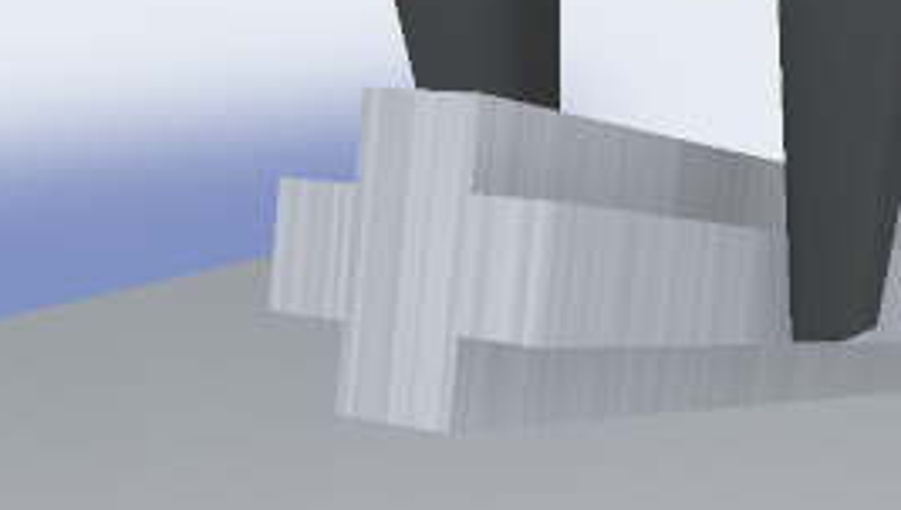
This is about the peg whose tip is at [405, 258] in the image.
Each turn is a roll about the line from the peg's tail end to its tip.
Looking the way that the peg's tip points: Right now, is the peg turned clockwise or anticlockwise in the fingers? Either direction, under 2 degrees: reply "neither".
anticlockwise

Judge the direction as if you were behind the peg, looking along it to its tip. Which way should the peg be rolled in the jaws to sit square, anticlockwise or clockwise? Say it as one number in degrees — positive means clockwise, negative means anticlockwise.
7

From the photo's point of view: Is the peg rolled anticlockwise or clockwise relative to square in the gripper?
clockwise
